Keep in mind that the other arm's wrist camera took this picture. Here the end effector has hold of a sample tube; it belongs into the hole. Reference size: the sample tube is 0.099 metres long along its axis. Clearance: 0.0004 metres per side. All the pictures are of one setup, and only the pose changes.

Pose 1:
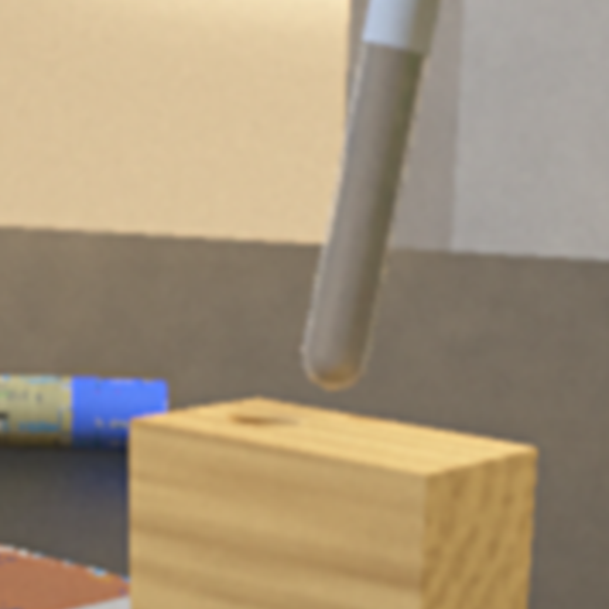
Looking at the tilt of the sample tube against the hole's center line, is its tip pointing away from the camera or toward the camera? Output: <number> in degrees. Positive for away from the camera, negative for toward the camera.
-3

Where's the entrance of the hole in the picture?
(266, 419)

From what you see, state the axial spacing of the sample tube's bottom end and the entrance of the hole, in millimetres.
4 mm

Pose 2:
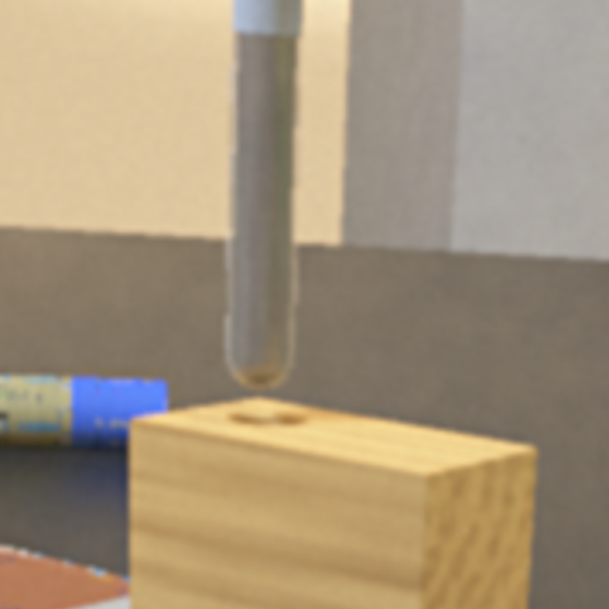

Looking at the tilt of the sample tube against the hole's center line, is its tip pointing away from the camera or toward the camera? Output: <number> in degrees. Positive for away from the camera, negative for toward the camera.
0

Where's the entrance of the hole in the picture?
(266, 419)

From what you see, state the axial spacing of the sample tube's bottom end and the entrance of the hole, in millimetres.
4 mm

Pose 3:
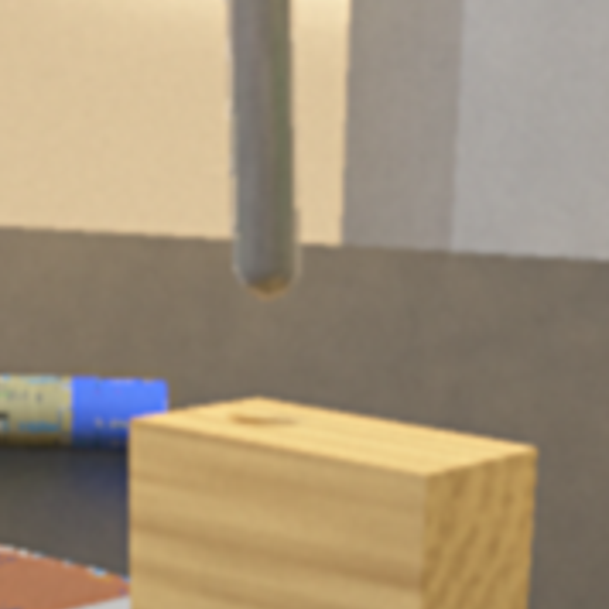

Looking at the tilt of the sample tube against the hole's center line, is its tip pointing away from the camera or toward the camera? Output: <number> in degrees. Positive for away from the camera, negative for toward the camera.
1

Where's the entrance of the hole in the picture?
(266, 419)

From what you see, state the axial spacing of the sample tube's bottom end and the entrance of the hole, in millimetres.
17 mm

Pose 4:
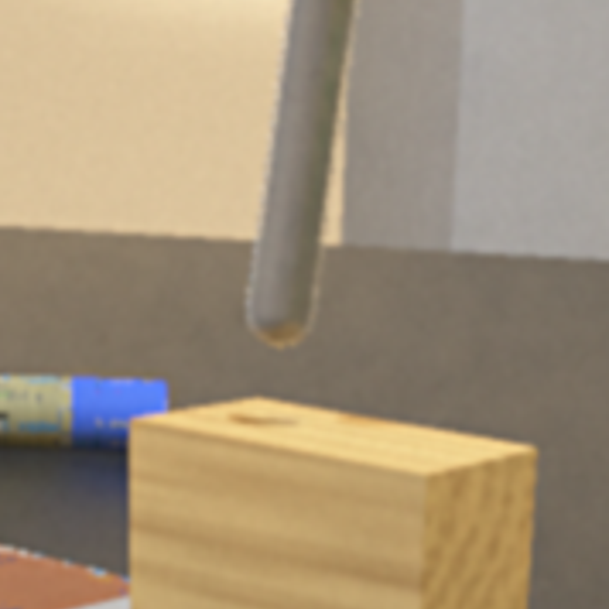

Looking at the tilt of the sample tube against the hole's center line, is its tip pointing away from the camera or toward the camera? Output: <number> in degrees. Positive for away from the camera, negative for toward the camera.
-3

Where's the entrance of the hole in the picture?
(266, 419)

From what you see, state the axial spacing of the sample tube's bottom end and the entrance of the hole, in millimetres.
11 mm

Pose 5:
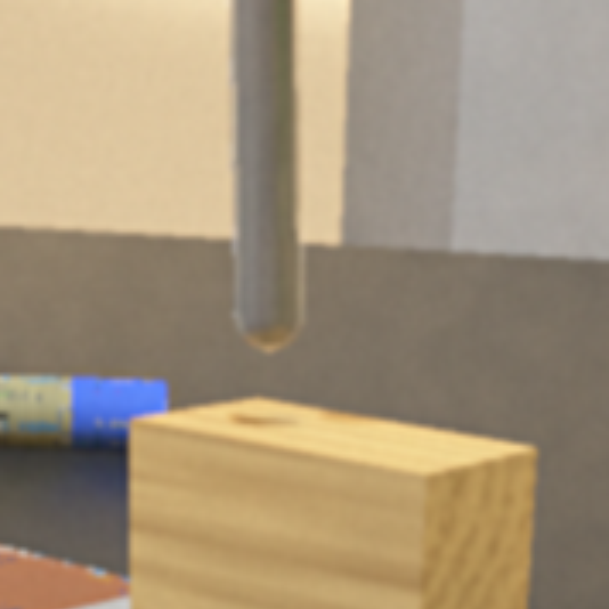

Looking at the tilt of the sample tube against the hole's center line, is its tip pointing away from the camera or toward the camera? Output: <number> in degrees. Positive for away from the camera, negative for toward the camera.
-1

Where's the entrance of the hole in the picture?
(266, 419)

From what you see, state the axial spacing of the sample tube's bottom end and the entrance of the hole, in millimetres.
10 mm

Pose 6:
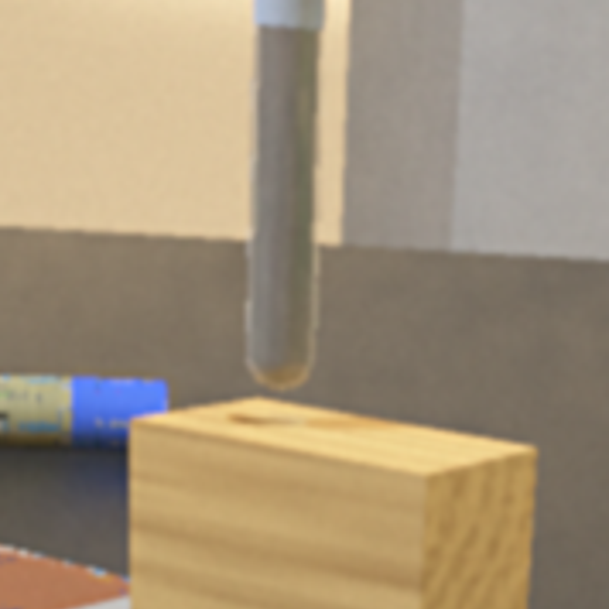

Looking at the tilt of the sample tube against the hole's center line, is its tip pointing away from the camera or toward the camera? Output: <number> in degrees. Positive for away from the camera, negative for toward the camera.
0

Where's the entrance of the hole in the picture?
(266, 419)

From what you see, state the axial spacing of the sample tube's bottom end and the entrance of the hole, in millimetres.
5 mm

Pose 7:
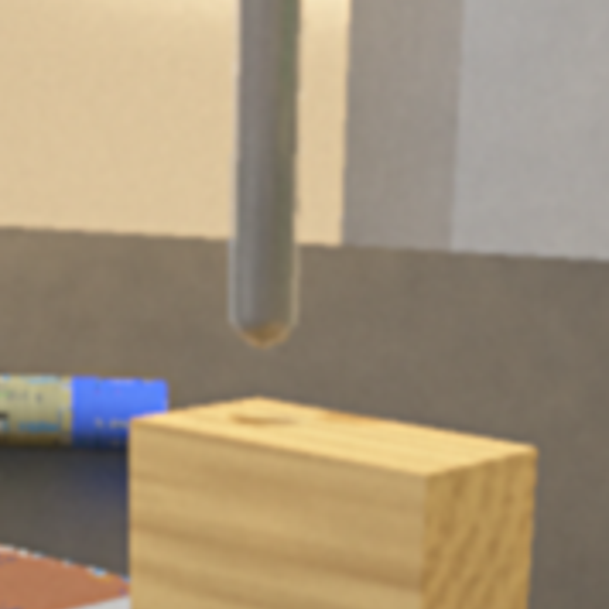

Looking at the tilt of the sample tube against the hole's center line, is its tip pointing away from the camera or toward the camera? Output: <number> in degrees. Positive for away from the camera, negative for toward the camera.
1

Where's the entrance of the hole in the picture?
(266, 419)

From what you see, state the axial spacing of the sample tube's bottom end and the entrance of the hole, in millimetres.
11 mm

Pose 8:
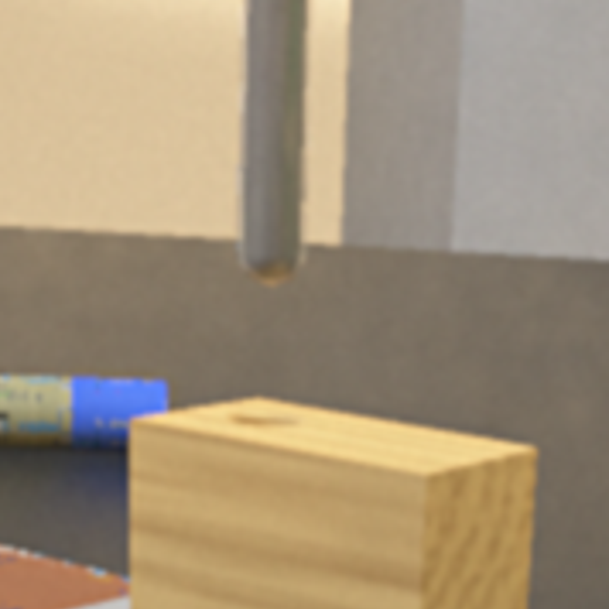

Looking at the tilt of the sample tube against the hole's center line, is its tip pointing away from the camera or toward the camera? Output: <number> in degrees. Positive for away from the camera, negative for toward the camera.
0

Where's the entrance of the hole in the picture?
(266, 419)

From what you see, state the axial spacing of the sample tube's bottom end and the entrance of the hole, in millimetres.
19 mm
